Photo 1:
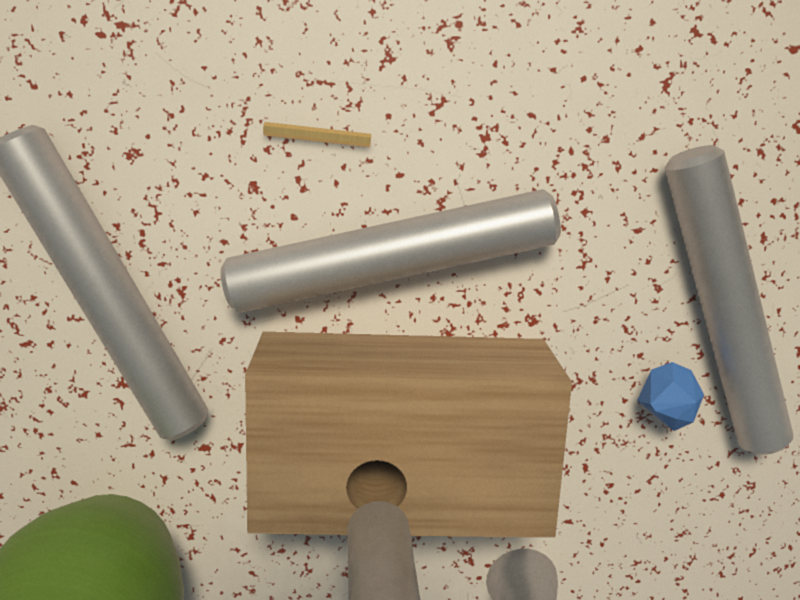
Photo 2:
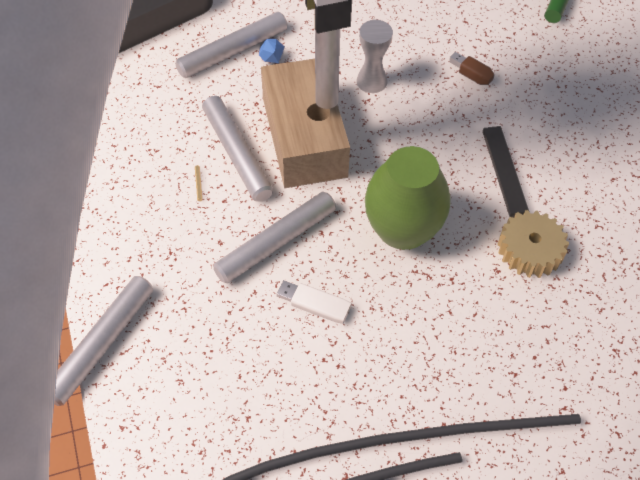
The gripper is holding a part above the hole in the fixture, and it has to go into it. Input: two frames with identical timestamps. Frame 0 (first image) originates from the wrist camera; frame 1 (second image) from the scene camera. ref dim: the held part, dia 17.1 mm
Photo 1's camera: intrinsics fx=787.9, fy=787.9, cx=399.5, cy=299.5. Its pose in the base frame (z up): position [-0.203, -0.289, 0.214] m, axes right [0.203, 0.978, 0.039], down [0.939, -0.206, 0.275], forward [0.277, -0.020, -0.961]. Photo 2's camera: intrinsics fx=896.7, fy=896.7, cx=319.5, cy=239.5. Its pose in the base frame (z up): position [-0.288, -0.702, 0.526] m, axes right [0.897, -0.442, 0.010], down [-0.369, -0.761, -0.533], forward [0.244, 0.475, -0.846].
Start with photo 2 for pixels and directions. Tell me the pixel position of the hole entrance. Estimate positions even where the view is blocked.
[318, 112]
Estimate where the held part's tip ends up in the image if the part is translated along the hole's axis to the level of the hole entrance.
[326, 110]
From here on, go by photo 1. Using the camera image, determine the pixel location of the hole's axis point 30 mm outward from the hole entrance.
[377, 547]
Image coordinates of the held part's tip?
[378, 524]
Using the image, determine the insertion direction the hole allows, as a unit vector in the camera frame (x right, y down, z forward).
[-0.04, -0.28, 0.96]
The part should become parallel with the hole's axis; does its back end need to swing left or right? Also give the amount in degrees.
left, 2 degrees
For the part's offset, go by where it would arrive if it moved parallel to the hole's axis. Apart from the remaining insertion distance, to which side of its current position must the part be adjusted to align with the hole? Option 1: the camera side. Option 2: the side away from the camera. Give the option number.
1
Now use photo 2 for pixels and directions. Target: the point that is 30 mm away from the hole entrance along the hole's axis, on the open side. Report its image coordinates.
[318, 84]
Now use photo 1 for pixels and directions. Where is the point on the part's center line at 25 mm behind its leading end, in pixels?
[382, 579]
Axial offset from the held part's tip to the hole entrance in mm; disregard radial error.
9.2 mm
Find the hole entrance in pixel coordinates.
[376, 487]
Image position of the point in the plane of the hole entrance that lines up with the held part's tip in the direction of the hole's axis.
[377, 507]
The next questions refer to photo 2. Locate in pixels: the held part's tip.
[326, 102]
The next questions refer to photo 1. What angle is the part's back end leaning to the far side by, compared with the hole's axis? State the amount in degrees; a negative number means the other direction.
0
